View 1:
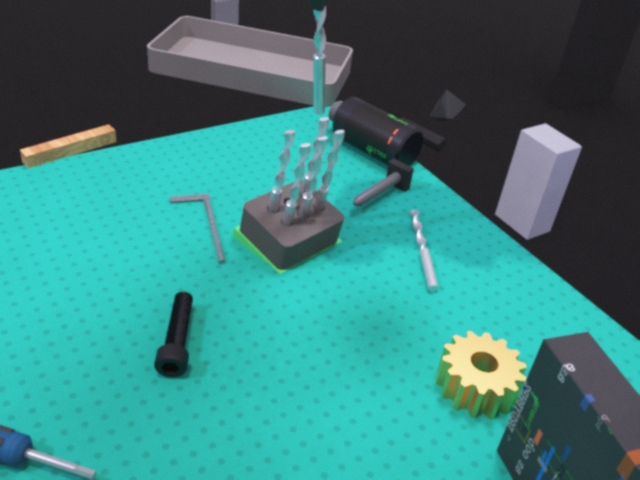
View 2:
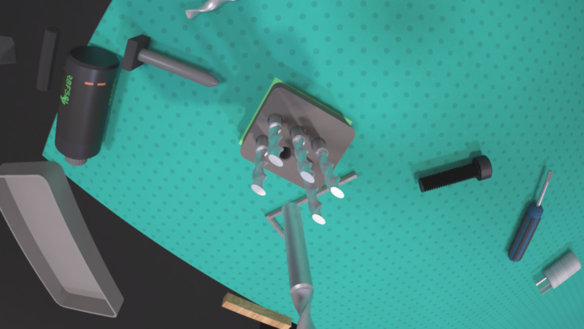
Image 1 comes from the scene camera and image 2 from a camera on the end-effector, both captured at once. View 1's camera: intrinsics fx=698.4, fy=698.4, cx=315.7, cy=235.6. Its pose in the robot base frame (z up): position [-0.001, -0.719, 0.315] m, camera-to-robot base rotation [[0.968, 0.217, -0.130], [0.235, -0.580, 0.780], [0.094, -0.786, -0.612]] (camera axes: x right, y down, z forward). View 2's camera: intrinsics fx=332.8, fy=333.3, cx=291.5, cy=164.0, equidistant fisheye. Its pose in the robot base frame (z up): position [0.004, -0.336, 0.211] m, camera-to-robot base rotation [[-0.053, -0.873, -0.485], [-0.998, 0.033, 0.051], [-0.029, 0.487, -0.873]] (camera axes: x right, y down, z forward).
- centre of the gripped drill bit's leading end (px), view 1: [319, 112]
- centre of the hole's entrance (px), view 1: [289, 201]
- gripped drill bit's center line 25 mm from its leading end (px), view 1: [319, 77]
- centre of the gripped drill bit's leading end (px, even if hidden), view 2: [290, 208]
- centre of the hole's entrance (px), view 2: [284, 153]
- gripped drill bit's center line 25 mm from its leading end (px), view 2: [297, 256]
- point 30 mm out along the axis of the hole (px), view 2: [286, 172]
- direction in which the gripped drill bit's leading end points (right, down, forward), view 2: [-0.09, -0.54, 0.84]
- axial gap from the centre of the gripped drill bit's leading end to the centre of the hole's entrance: 79.4 mm
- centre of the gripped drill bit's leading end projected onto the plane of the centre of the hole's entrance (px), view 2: [284, 145]
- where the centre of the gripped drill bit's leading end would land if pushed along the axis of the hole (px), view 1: [296, 203]

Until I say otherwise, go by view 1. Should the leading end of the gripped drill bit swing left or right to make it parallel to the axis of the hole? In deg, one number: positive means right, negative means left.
-11

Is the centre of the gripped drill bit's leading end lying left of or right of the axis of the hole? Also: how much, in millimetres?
5.3 mm right

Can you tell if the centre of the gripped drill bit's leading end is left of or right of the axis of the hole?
right

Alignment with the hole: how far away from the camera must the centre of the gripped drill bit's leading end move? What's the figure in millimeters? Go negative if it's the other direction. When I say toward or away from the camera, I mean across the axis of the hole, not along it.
0.9
